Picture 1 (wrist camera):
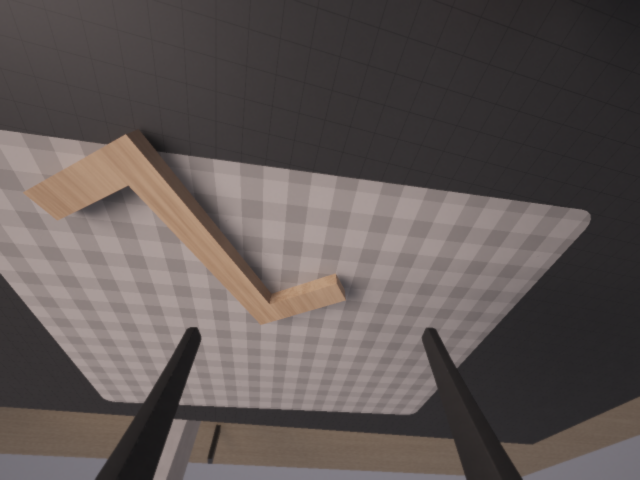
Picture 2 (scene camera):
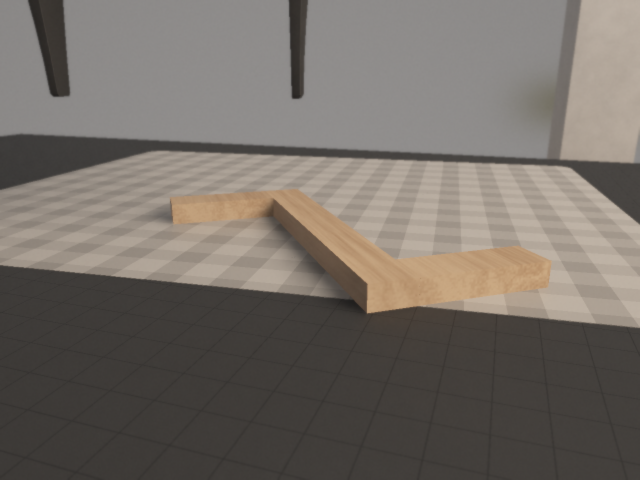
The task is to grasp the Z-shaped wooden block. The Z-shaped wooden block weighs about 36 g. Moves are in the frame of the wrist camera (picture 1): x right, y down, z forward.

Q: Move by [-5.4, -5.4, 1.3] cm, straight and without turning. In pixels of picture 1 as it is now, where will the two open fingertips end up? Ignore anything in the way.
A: [110, 222] and [314, 225]

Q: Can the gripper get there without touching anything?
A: Yes.
